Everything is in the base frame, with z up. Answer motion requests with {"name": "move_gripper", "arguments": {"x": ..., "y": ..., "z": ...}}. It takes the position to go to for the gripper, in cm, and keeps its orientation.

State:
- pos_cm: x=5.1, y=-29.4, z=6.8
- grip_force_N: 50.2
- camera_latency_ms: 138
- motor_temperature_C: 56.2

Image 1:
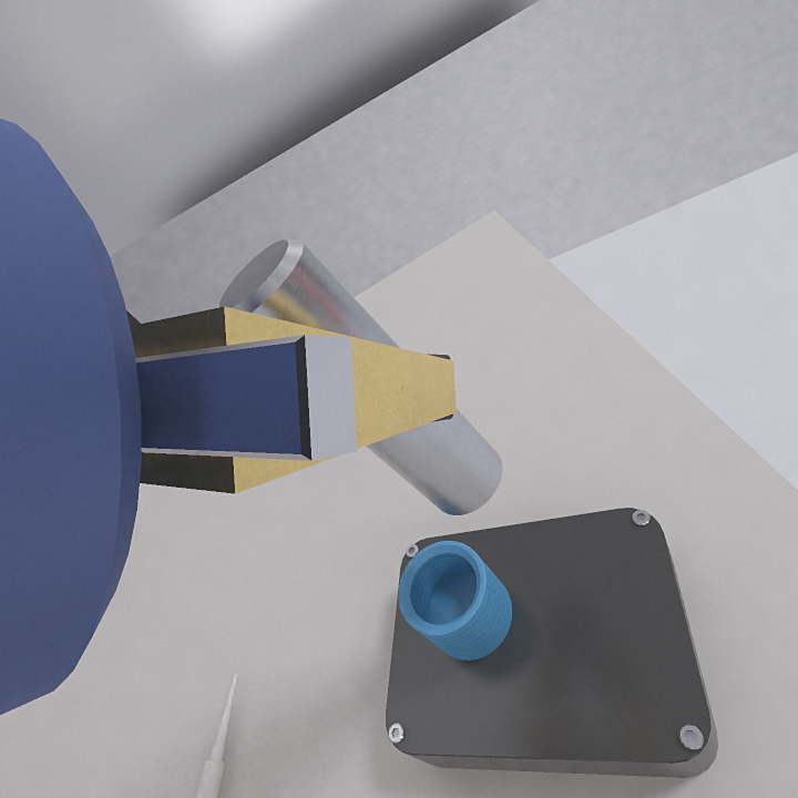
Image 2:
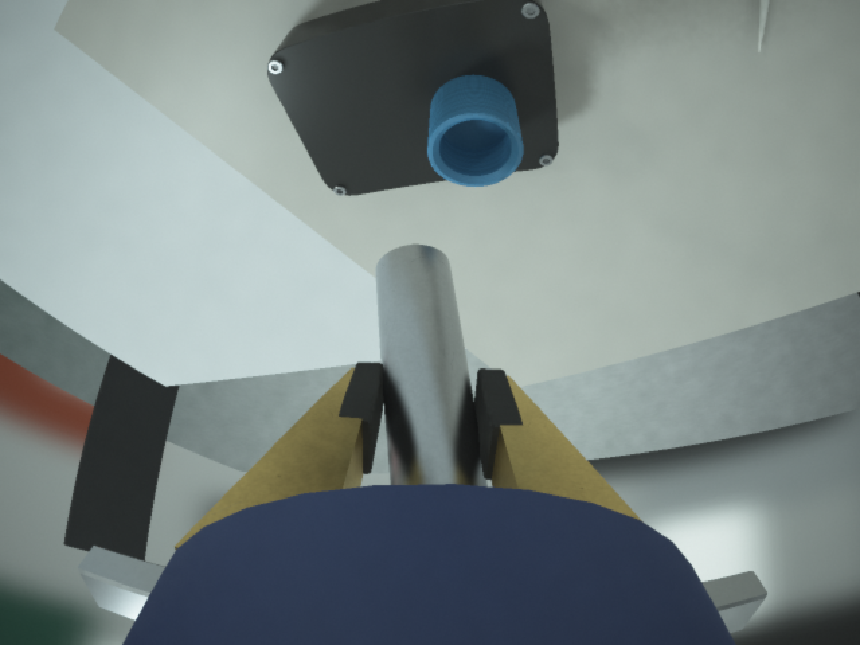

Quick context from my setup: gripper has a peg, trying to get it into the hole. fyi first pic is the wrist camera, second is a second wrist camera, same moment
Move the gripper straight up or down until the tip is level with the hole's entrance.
{"name": "move_gripper", "arguments": {"x": 5.1, "y": -29.4, "z": 3.7}}
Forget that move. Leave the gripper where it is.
{"name": "move_gripper", "arguments": {"x": 5.1, "y": -29.4, "z": 6.8}}
